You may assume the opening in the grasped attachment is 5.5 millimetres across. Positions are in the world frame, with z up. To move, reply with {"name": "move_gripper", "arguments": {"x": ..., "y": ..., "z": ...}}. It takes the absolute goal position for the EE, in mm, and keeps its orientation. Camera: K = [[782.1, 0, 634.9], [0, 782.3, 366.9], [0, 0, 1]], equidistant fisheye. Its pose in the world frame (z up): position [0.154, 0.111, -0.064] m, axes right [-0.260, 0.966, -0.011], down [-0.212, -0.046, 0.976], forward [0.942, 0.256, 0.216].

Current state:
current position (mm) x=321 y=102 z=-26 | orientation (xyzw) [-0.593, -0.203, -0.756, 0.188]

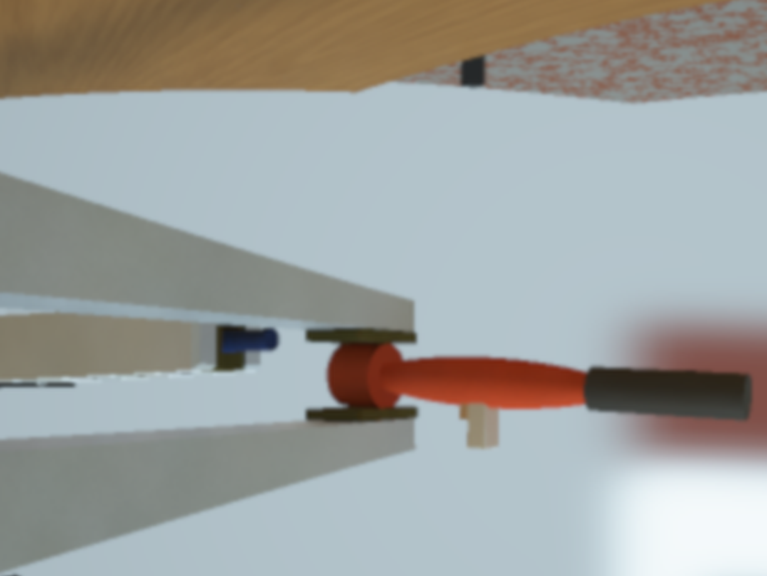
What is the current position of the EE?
x=321 y=102 z=-26
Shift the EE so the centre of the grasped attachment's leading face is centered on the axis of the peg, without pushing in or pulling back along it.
{"name": "move_gripper", "arguments": {"x": 323, "y": 103, "z": -34}}
